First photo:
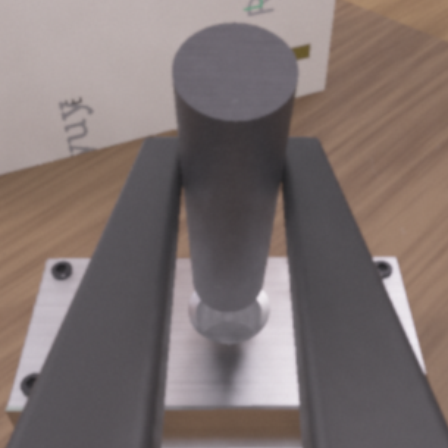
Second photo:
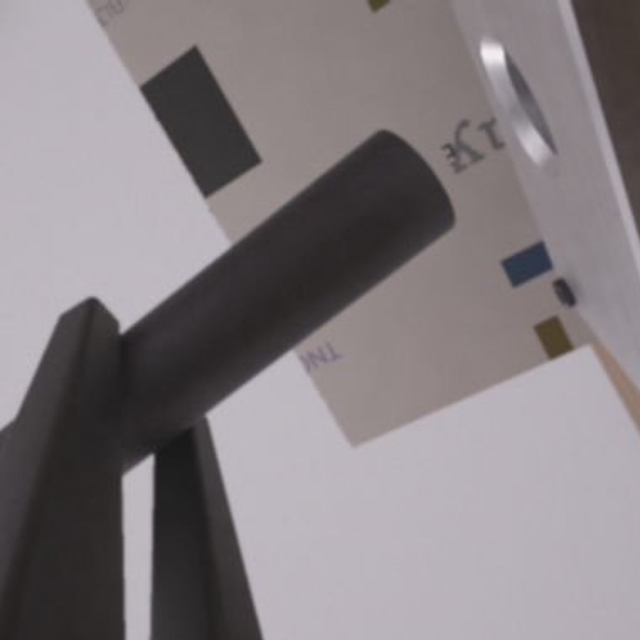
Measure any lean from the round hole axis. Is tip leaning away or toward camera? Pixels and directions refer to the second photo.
away
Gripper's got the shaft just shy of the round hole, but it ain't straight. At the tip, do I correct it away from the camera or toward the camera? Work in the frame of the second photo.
Toward
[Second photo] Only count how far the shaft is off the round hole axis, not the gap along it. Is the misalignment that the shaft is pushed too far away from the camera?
No
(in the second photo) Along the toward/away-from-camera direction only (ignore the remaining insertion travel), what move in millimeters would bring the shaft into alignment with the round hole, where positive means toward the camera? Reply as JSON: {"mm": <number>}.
{"mm": -1.9}
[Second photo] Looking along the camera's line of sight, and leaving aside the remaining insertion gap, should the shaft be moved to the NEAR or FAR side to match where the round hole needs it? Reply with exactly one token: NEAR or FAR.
FAR
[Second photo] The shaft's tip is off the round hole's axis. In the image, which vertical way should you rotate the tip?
Down
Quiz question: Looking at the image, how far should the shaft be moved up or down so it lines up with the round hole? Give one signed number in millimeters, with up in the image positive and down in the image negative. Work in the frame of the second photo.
+1.3 mm
